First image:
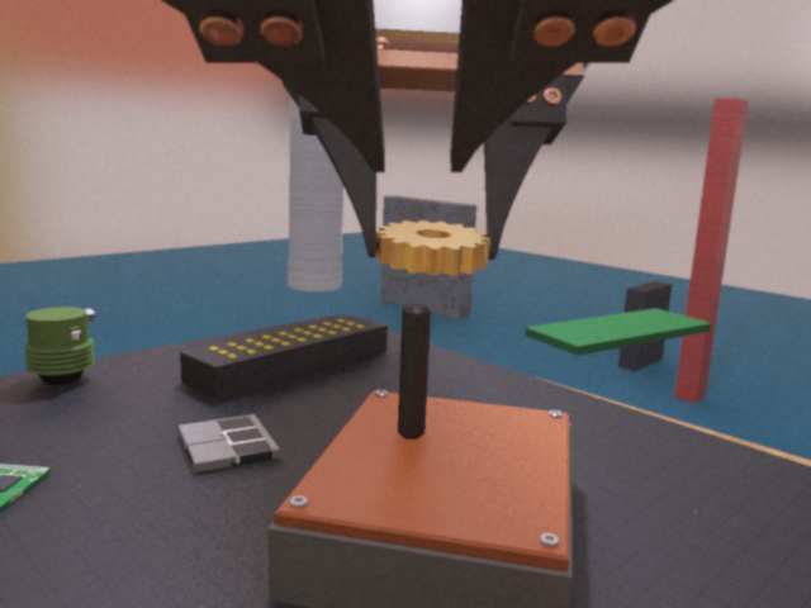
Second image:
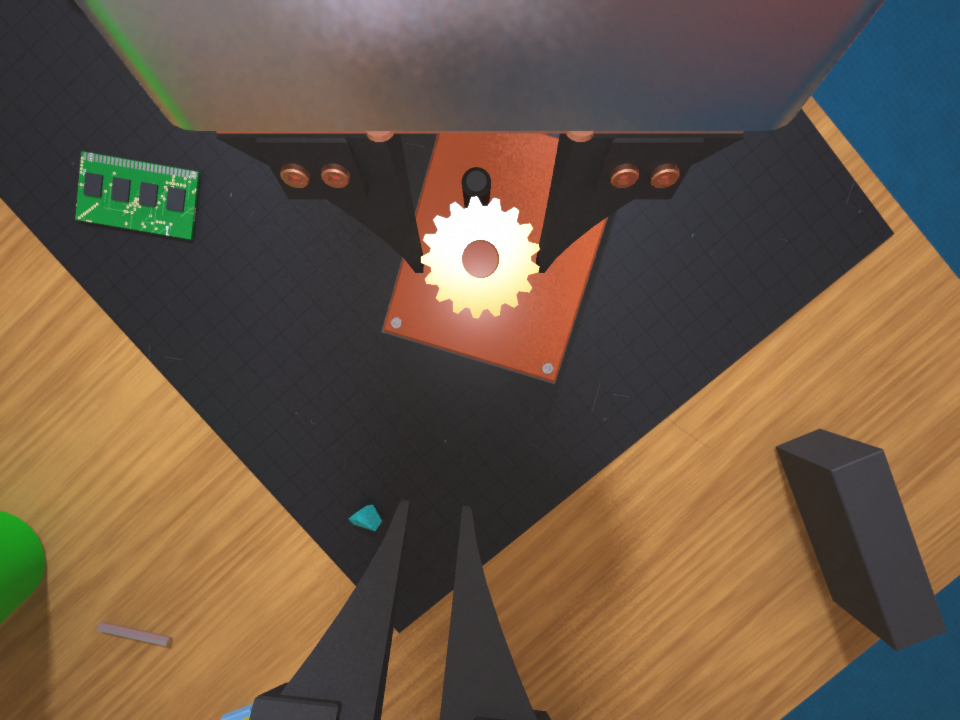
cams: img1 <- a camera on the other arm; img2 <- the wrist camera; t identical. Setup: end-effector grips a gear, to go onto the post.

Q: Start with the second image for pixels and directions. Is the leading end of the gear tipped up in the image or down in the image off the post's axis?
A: up
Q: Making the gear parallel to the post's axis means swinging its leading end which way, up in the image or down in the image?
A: down
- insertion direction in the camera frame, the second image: [0.00, -0.09, 1.00]
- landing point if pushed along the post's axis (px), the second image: [479, 267]
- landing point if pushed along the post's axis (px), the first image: [428, 327]
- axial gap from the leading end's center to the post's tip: 21.8 mm
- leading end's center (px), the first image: [431, 258]
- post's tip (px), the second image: [476, 181]
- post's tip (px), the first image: [416, 305]
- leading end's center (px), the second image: [480, 259]
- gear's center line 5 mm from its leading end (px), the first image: [432, 243]
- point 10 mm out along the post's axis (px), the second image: [476, 172]
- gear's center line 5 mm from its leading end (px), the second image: [480, 259]
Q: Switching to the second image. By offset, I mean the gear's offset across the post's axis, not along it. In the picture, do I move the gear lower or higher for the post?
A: Move it higher in the picture.
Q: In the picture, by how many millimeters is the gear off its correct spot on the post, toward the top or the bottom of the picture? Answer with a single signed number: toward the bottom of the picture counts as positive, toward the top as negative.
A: +29.7 mm
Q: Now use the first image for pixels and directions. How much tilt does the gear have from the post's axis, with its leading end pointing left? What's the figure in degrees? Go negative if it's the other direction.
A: 1
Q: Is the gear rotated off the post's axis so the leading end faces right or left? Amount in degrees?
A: left, 1°
